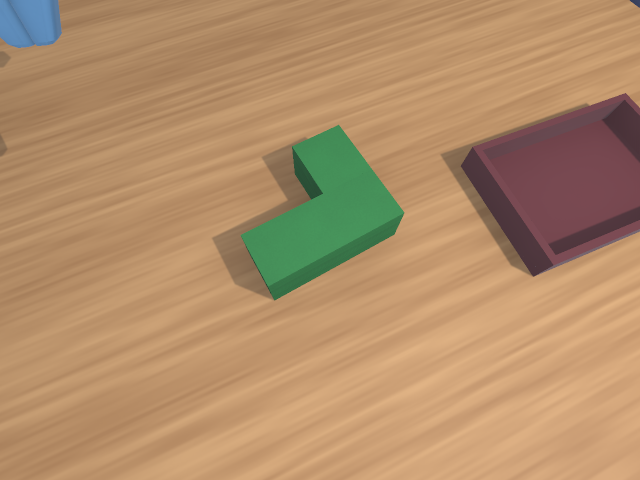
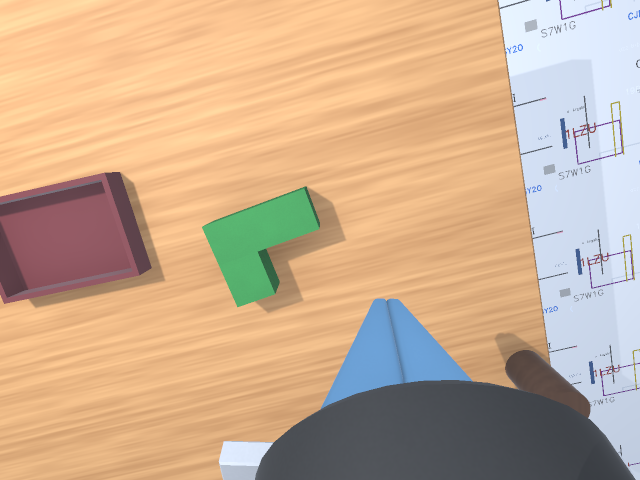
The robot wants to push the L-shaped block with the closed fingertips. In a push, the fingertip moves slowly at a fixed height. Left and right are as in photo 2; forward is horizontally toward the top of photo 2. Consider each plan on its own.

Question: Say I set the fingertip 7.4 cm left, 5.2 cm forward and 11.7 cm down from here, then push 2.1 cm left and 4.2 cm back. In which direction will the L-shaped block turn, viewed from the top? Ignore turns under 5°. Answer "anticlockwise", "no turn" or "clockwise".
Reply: anticlockwise

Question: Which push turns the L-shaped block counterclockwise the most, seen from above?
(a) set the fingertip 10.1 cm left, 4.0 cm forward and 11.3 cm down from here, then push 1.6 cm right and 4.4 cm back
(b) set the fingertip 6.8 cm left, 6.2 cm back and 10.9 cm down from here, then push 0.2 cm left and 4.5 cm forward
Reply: (a)

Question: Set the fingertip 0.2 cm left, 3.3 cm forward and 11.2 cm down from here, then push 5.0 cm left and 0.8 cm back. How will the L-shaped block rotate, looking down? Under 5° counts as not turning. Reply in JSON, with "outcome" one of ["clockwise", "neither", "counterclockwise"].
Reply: {"outcome": "counterclockwise"}
